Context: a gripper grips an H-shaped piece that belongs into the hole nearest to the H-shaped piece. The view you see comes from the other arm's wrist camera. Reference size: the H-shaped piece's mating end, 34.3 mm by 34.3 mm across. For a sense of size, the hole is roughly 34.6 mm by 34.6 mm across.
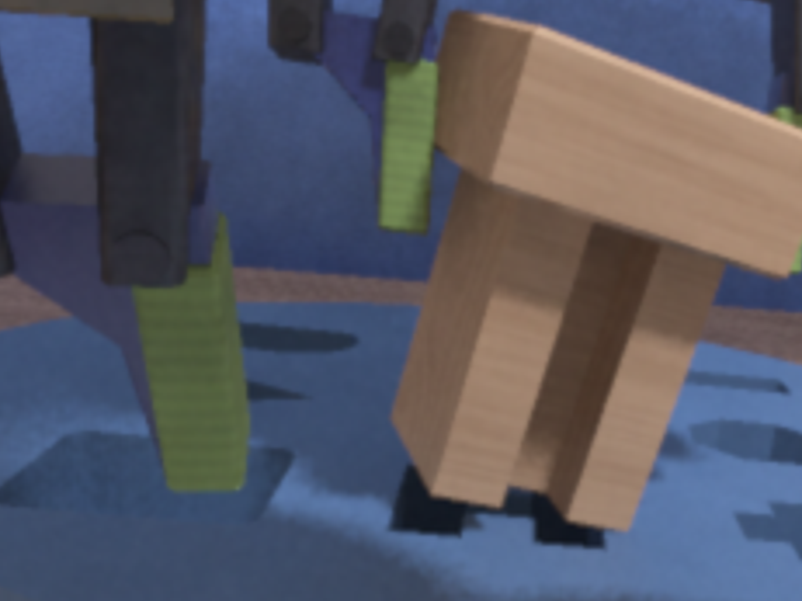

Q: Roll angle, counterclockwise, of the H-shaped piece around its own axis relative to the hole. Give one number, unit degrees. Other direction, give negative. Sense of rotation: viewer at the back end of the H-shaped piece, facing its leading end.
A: 17

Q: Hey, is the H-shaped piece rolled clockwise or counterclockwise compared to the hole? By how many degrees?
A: counterclockwise, 17 deg

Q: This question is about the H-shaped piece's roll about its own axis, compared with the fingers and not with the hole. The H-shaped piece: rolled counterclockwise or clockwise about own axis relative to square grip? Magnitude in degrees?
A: counterclockwise, 15 deg

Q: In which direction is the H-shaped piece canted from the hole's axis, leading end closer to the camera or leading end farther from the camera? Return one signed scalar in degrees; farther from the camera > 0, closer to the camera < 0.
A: 0

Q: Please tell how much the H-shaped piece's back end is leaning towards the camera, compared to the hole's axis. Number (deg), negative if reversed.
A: 0

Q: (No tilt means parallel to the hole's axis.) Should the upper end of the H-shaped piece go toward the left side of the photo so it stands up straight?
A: Yes

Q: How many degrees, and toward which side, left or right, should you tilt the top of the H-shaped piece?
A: 12 degrees, left
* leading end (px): (505, 473)
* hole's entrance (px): (499, 504)
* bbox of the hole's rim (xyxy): [386, 465, 605, 548]
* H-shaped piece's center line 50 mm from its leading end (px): (598, 183)
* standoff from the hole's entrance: 4.6 mm
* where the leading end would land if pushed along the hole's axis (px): (503, 498)
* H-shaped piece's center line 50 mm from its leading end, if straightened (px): (532, 168)
